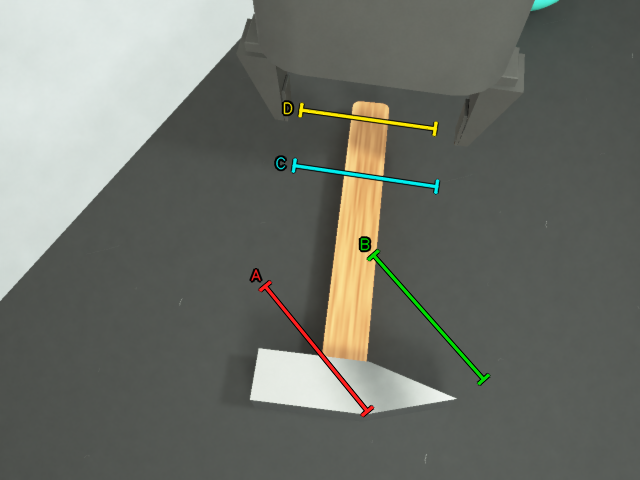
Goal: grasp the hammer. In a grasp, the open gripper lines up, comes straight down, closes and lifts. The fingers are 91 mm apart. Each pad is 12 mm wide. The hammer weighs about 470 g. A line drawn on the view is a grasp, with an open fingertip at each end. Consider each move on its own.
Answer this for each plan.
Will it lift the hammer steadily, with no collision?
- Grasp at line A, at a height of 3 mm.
No
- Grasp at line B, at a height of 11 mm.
No
